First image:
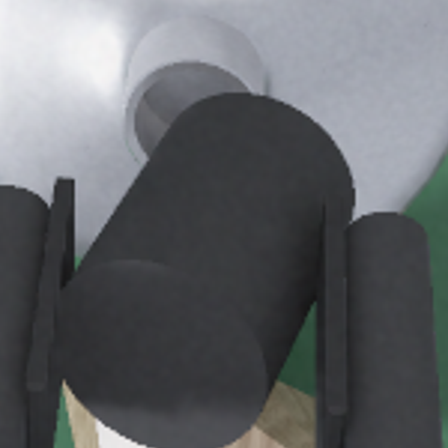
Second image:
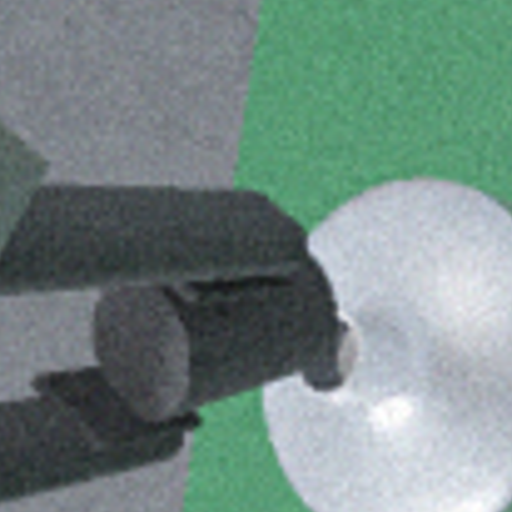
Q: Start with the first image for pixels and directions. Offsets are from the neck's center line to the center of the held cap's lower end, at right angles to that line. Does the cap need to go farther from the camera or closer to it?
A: Farther from the camera, by 0.9 mm.

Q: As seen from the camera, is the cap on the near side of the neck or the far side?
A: near

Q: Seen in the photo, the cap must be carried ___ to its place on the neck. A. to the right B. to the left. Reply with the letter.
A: B

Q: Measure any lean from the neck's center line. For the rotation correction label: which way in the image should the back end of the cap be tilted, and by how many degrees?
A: Right, 16°

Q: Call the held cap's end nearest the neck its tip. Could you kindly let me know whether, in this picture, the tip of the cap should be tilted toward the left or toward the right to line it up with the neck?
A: The tip should be tilted toward the left.

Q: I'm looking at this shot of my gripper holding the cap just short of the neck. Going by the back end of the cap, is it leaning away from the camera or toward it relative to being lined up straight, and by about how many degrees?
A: Away from the camera, 7°
